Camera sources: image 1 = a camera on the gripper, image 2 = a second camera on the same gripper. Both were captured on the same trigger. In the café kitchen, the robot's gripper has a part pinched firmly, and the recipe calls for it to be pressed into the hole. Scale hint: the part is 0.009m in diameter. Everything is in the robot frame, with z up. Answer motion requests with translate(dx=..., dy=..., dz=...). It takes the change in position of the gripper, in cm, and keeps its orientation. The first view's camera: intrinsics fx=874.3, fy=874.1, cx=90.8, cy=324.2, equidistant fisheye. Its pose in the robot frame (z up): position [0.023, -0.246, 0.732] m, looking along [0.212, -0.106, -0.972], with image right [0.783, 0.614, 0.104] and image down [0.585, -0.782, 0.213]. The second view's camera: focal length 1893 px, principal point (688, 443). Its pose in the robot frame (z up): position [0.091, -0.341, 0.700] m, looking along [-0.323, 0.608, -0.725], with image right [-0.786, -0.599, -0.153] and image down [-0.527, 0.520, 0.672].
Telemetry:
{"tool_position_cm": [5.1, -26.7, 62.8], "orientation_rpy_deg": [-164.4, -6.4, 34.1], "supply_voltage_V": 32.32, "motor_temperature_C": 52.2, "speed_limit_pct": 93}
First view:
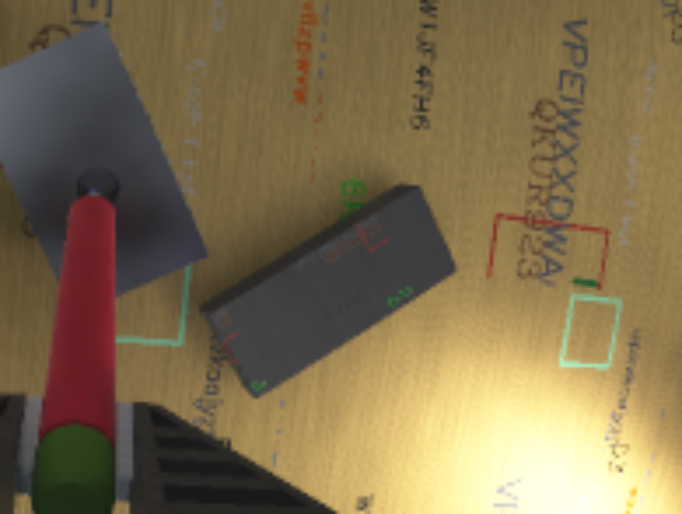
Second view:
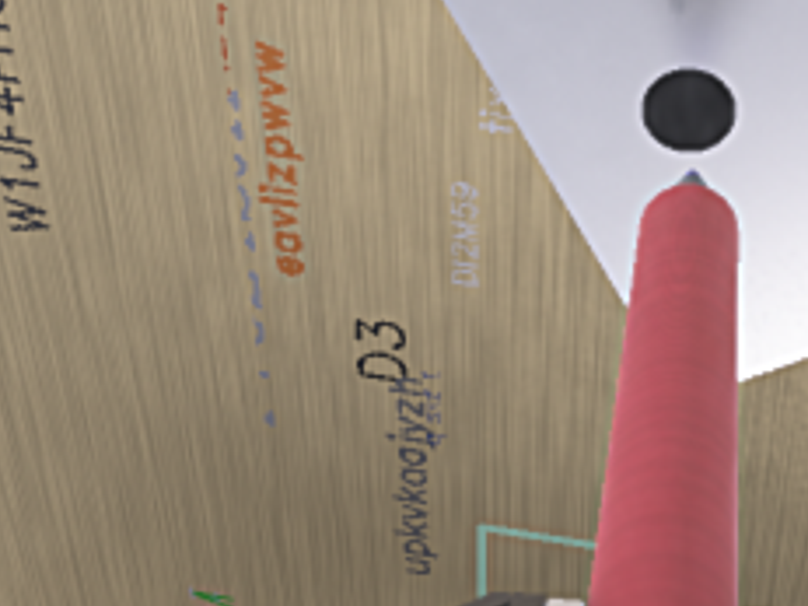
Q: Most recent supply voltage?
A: 32.32 V

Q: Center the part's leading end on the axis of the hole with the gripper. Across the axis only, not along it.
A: translate(dx=0.1, dy=0.0, dz=0.0)
